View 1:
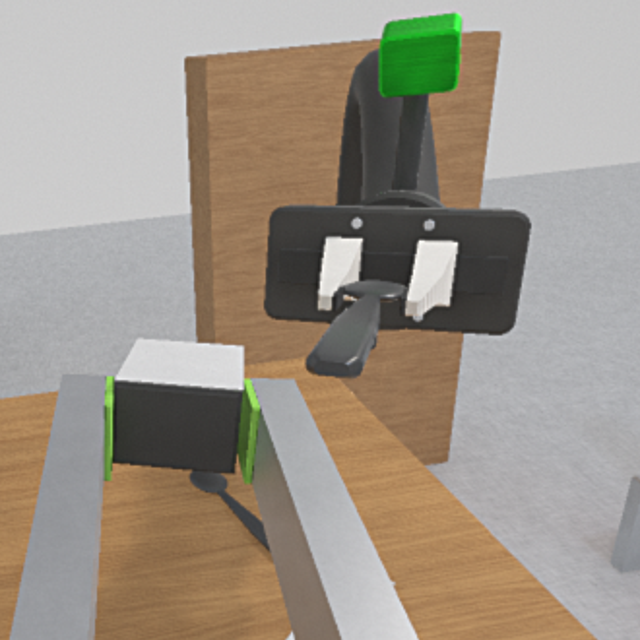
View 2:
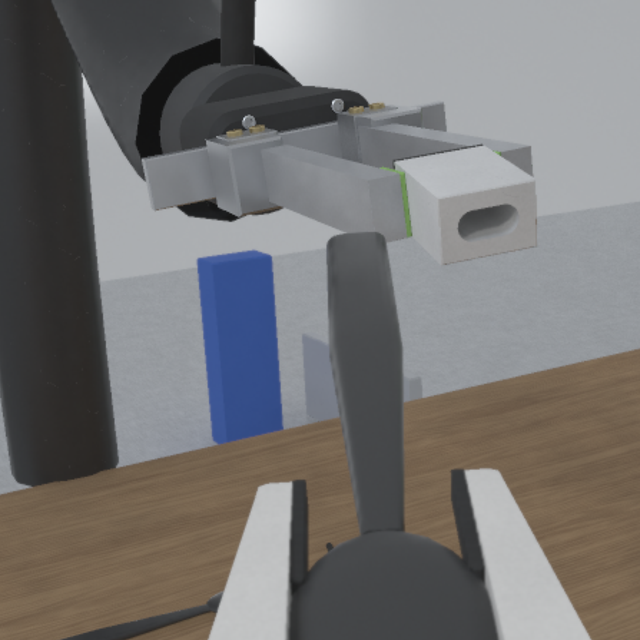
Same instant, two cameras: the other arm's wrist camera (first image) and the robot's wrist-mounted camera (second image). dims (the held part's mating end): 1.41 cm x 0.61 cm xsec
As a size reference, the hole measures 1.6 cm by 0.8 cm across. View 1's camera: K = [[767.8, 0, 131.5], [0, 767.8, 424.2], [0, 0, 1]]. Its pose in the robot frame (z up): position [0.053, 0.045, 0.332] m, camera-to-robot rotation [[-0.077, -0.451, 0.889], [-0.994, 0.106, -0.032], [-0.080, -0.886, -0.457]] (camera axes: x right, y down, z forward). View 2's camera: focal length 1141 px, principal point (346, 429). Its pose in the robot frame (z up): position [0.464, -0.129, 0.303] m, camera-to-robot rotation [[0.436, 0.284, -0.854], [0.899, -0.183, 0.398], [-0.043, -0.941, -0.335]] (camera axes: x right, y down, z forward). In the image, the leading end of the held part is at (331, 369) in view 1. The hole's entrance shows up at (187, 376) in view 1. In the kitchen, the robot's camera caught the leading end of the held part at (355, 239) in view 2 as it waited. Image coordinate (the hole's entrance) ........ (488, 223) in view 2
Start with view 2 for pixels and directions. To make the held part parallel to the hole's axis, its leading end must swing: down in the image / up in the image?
down
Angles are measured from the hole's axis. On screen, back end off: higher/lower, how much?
Lower, 2.5°
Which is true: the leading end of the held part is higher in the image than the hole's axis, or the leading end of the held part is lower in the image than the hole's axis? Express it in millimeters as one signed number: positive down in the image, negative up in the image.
+0.3
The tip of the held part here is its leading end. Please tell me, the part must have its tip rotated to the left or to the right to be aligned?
To the left.
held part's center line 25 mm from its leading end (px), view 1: (343, 348)
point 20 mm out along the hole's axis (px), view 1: (193, 356)
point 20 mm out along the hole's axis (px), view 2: (519, 248)
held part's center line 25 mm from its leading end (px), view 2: (359, 280)
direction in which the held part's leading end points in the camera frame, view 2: [-0.02, -0.50, 0.87]
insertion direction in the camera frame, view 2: [-0.25, -0.44, 0.86]
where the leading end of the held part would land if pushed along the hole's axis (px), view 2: (351, 234)
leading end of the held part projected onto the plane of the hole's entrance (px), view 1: (333, 373)
